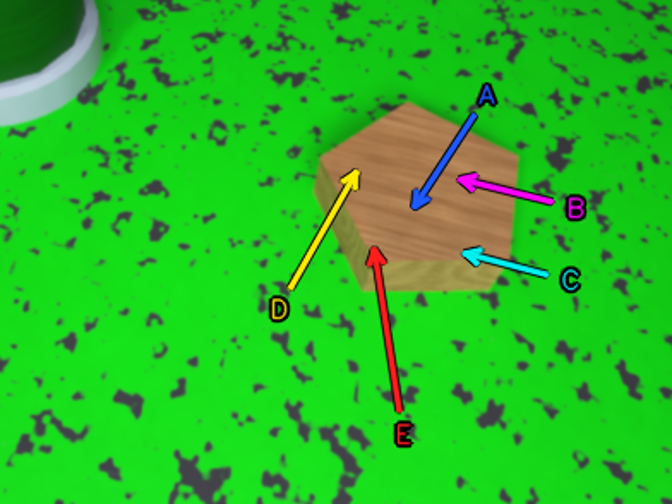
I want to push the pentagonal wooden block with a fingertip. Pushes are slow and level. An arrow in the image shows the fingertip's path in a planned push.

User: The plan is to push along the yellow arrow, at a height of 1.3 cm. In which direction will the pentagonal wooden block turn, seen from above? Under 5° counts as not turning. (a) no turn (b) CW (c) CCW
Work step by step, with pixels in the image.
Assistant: The push goes from (290, 287) to (355, 172).
In the image, it goes mostly up.
The center of mass is at (417, 200).
The push's line passes left of the center of mass.
Pushing up, left of the center of mass, turns it clockwise.
Answer: b
